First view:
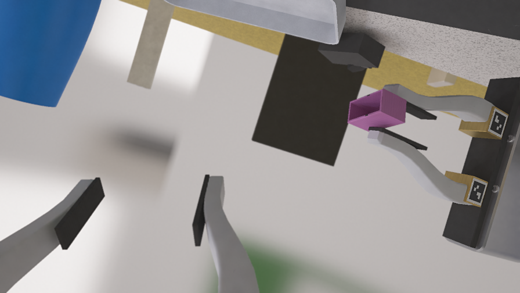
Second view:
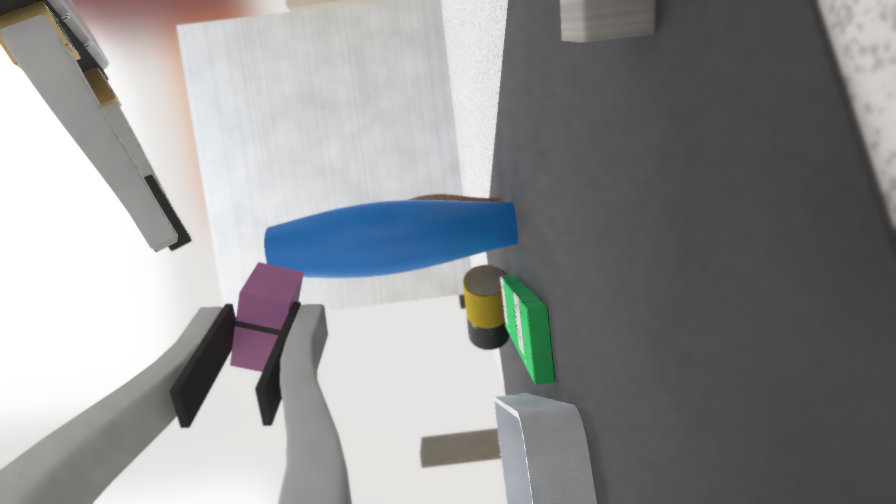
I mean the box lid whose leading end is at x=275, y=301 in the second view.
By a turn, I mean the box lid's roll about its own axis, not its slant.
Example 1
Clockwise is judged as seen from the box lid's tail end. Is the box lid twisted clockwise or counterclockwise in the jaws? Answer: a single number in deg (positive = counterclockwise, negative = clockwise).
-17
